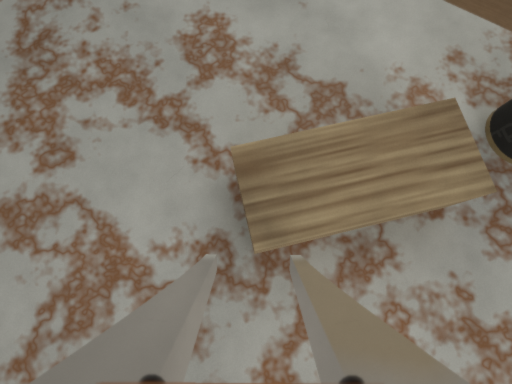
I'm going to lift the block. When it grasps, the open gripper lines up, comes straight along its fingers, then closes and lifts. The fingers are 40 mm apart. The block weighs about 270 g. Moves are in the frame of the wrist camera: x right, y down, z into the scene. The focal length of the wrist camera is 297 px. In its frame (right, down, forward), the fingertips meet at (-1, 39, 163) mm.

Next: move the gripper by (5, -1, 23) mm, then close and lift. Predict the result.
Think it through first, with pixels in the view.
Open fingertips: (229, 252) and (293, 253)
Their height above the table: 28 mm
Way in: clear.
The fingers overlap it by 10 mm from their tips.
They only catch its edge, so the first finger pushes it aside.
Answer: A finger catches its edge, and pushes it aside.
